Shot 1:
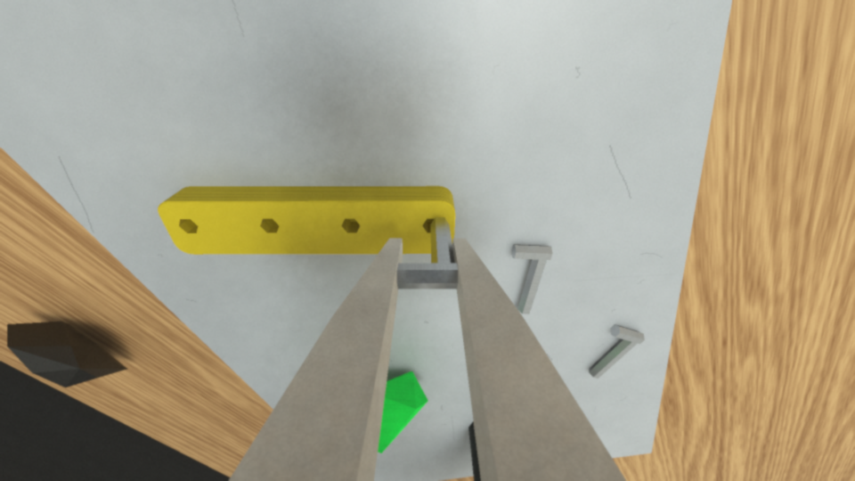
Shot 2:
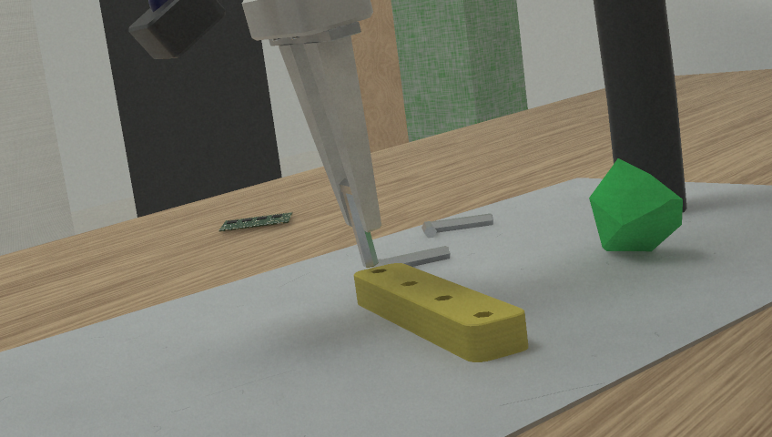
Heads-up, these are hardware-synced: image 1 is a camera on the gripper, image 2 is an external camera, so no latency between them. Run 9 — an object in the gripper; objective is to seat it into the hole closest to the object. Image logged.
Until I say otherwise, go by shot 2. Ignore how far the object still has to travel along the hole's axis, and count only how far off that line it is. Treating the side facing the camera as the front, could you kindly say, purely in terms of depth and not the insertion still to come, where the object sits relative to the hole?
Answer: Behind it

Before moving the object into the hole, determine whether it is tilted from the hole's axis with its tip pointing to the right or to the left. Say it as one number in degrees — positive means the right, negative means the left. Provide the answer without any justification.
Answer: 7

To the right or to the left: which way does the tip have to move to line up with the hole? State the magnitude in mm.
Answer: right, 4 mm

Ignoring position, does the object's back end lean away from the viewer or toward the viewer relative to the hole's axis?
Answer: toward

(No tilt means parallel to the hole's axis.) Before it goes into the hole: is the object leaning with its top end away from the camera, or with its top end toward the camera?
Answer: toward
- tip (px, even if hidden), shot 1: (439, 224)
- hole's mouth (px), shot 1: (431, 225)
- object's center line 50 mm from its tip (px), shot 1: (444, 274)
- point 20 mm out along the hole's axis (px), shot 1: (432, 246)
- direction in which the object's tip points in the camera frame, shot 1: [0.00, -0.44, 0.90]
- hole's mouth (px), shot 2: (379, 271)
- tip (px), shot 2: (371, 265)
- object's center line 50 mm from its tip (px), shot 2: (349, 187)
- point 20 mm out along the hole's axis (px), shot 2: (374, 239)
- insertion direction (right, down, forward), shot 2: [0.13, 0.97, 0.19]
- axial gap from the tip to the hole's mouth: 4 mm
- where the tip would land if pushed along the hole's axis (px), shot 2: (371, 271)
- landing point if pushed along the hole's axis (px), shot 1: (439, 220)
